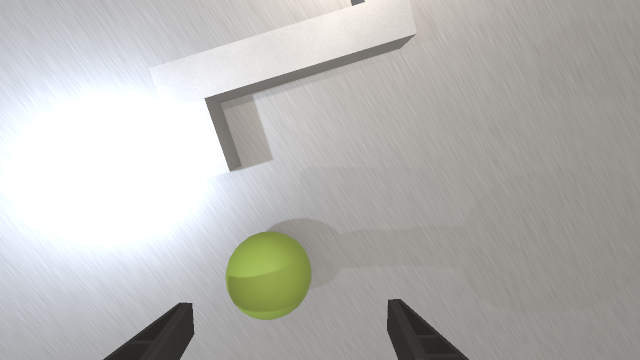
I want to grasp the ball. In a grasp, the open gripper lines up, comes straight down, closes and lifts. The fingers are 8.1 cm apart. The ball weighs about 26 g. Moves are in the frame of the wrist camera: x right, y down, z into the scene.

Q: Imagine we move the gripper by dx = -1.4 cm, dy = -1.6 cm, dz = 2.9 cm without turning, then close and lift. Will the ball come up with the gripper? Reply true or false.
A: true

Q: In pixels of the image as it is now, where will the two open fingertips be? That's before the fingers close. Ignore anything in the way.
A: (188, 261) and (347, 259)

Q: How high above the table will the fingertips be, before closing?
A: 2.3 cm

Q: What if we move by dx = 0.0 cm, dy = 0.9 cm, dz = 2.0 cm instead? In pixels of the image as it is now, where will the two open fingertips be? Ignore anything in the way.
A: (210, 319) and (378, 316)

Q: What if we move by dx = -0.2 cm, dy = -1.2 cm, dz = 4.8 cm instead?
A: (223, 260) and (365, 258)
